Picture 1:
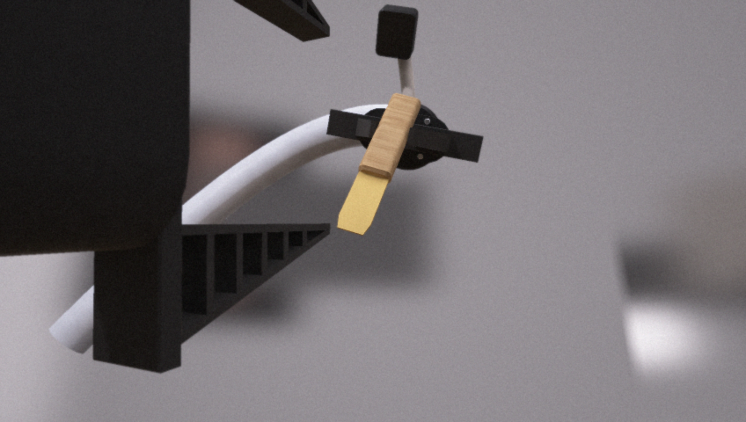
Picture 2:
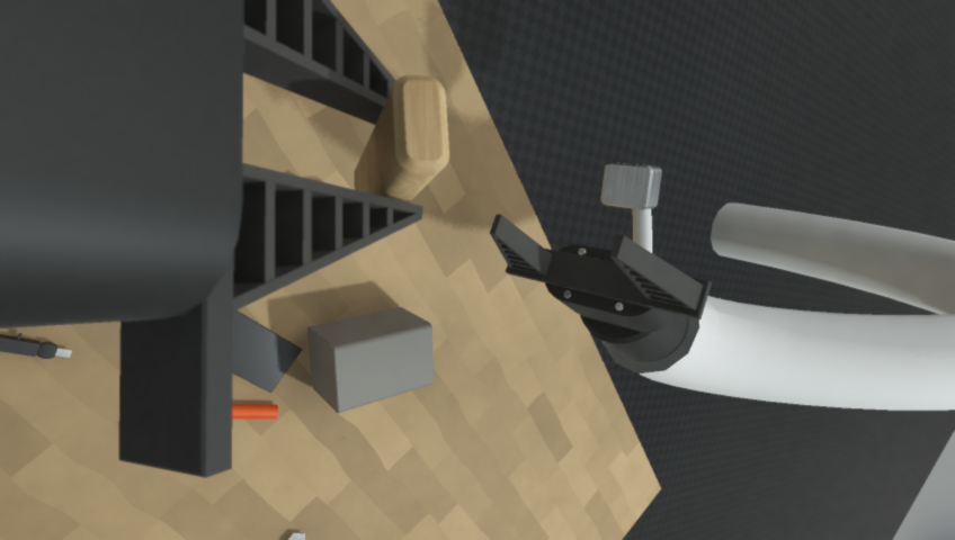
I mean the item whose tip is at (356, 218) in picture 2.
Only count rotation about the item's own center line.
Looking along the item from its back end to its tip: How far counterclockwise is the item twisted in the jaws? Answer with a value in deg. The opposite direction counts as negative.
2.4
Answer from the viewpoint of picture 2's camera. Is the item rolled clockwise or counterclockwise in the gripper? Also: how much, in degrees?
2.4° counterclockwise
